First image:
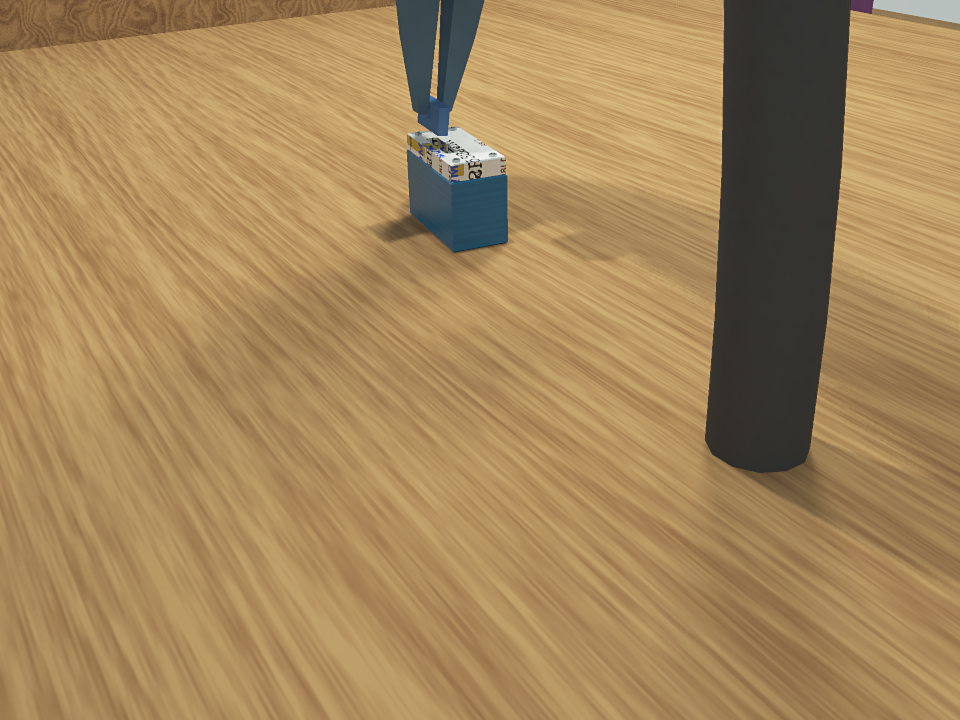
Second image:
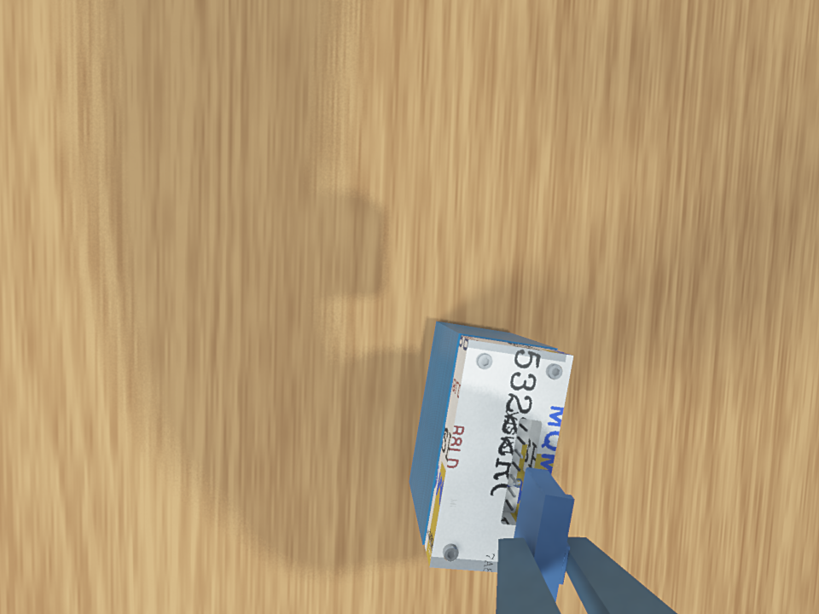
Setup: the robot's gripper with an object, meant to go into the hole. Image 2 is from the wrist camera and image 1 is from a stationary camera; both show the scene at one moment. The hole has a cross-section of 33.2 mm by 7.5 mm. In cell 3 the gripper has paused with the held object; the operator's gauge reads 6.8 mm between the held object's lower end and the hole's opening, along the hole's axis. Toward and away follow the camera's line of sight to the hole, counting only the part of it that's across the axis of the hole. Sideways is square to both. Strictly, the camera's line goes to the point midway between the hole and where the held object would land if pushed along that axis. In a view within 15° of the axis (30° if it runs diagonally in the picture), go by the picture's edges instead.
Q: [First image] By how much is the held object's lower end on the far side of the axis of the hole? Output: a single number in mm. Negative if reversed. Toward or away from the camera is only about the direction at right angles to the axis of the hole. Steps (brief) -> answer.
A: The first image: leading end at [432, 129], hole at [441, 145]
The second image: leading end at [527, 522], hole at [521, 472]
Let g be the gap along the axis, d the offset away from the first image's camera, and s the offset to the right in the first image
s ≈ -5.0 mm
In the first image it looks 9.4 mm out along the axis: 0.96 g + 0.29 d = 9.4
In the second image it looks -7.8 mm across the axis (right is positive): -0.94 d - 0.35 s = -7.8
Solving: g = 6.7 mm, d = 10.2 mm
Final answer: 10.2
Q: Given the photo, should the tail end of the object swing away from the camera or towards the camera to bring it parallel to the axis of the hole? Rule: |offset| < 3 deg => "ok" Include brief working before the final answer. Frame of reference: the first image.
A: Leading end at [432, 129]
10 mm back along its center line: [433, 111]
If it were straight, that would be at [431, 111]
The difference has a component of 0.2 px away from the camera
At about 0.46 px/mm, that's 0.2 / 0.46 = 0.4 mm
Its tail end leans asin(0.4 / 10) = 2° that way, so its leading end points towards the camera
Final answer: ok
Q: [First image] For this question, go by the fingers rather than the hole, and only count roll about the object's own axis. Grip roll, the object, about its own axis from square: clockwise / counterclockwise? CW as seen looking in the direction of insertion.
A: Clockwise
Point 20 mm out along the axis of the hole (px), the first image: [440, 110]
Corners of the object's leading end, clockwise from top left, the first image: [416, 122], [427, 122], [448, 136], [437, 136]
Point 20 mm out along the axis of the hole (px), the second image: [554, 512]
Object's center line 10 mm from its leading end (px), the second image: [539, 546]
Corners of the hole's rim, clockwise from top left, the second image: [519, 418], [542, 421], [523, 526], [500, 524]
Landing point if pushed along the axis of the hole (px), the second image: [518, 508]
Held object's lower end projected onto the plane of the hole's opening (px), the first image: [432, 140]
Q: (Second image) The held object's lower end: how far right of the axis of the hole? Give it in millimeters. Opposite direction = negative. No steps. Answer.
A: -7.3
